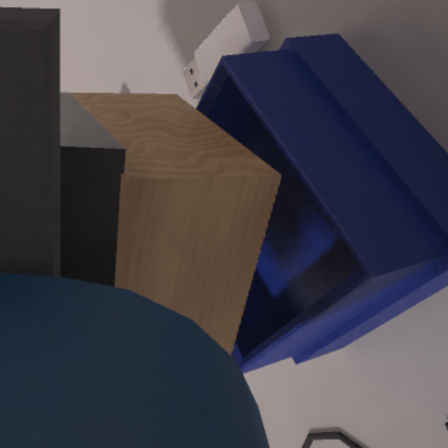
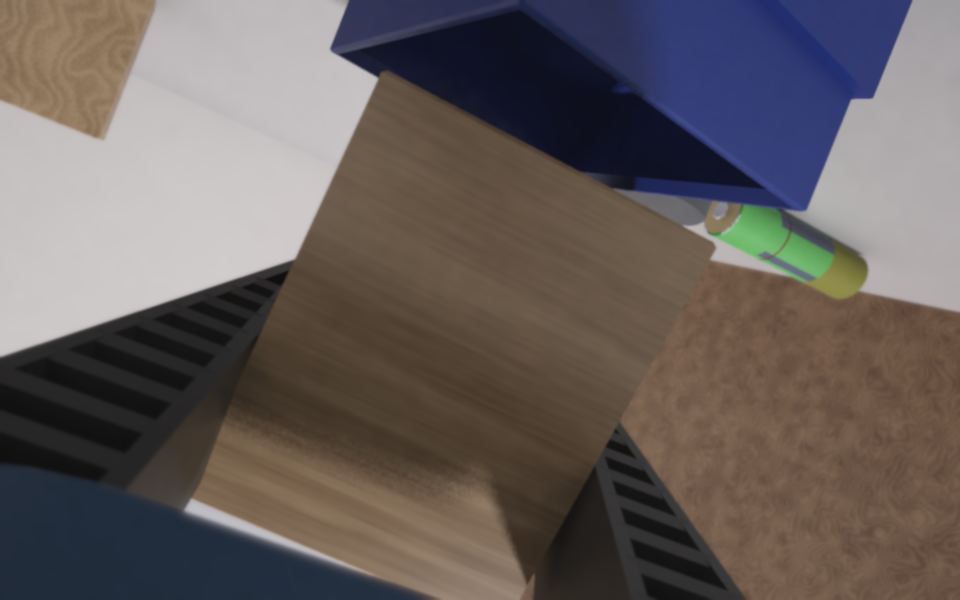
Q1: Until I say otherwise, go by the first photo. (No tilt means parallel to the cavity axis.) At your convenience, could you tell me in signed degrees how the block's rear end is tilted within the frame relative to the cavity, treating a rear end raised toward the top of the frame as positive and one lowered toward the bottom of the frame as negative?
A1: +9°
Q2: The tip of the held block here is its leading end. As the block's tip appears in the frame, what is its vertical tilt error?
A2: Tip tilted down
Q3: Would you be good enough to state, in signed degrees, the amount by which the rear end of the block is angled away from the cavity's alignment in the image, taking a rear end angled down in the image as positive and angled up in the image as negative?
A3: -9°
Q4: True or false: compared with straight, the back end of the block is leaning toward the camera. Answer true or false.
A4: false
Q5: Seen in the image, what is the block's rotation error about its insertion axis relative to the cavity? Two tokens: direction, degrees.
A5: anticlockwise 27
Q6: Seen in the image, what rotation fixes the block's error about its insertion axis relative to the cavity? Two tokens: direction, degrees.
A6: clockwise 27
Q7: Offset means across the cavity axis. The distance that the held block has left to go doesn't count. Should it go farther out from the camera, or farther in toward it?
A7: Farther in toward the camera, 3.4 mm.
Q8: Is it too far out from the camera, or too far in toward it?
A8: Too far out from the camera, 3.4 mm.
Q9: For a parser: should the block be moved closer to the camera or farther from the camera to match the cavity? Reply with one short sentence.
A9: It should be moved closer to the camera.
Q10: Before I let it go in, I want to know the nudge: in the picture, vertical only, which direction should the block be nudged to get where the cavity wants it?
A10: Down
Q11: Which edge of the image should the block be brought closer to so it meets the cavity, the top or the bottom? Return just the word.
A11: bottom
